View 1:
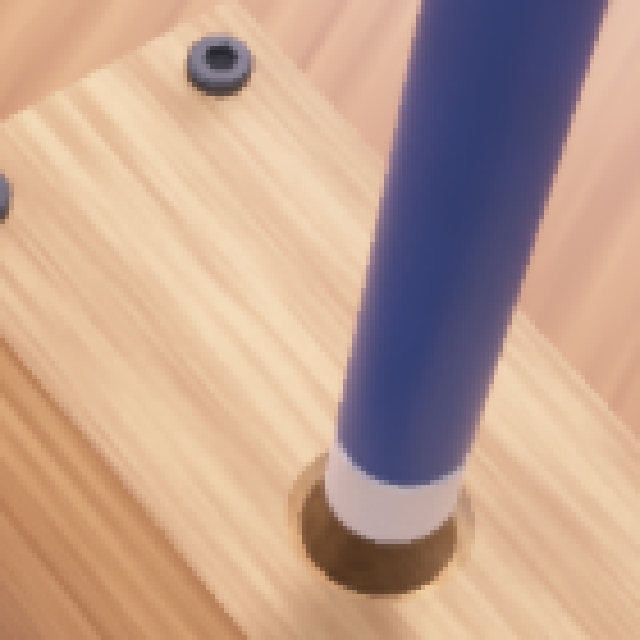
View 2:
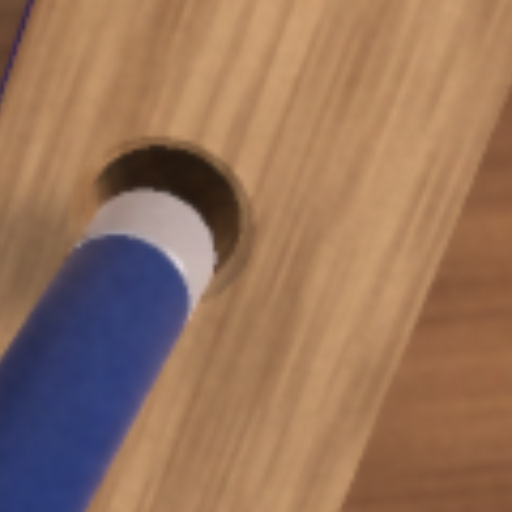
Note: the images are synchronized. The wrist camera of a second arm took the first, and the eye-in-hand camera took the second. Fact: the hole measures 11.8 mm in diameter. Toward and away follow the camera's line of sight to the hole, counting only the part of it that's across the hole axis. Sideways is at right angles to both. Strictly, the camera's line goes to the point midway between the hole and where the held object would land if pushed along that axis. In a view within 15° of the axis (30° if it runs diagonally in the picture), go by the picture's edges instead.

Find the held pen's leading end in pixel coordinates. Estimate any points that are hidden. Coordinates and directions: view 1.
(390, 489)
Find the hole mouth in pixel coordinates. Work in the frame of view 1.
(380, 520)
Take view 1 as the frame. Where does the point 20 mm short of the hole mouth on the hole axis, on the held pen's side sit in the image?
(429, 365)
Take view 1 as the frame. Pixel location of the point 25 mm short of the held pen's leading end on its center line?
(436, 305)
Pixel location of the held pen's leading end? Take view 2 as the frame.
(153, 246)
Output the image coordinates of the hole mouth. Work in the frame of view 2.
(161, 224)
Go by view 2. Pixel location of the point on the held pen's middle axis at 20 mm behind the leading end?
(85, 359)
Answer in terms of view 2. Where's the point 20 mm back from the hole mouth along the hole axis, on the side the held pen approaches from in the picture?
(122, 334)
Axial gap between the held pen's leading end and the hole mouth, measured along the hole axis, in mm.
4 mm
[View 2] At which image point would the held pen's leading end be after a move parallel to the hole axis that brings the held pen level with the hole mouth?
(161, 224)
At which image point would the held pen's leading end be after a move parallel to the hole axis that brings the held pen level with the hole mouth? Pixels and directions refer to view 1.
(380, 520)
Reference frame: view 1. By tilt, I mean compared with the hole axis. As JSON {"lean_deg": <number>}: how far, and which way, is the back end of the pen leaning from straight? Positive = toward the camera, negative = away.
{"lean_deg": 5}
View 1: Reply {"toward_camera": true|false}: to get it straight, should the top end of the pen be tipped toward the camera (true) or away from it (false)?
{"toward_camera": false}
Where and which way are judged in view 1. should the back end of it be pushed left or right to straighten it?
right
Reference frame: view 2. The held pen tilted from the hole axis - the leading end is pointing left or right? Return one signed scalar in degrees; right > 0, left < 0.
5
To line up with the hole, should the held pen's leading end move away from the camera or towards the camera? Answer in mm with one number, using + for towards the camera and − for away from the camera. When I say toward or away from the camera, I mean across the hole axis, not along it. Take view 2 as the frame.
0
